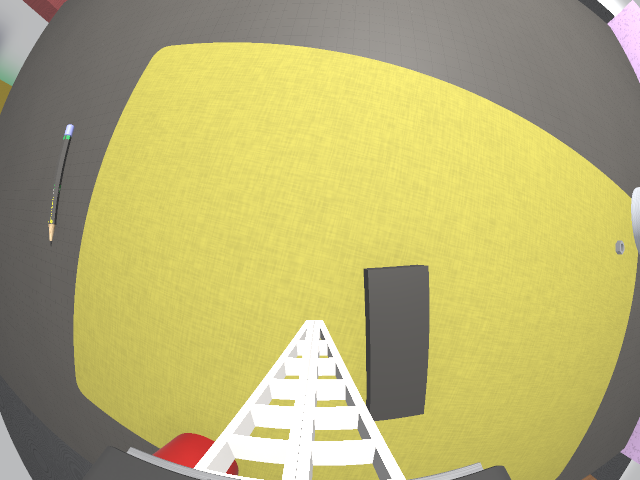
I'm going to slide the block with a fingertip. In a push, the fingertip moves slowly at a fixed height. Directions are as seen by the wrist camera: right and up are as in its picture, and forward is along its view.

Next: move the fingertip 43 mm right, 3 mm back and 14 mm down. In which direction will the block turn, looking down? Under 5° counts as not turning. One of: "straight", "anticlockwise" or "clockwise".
straight

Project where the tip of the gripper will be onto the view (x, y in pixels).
[388, 345]

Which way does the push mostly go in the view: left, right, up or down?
right

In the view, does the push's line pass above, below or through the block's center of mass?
Through it
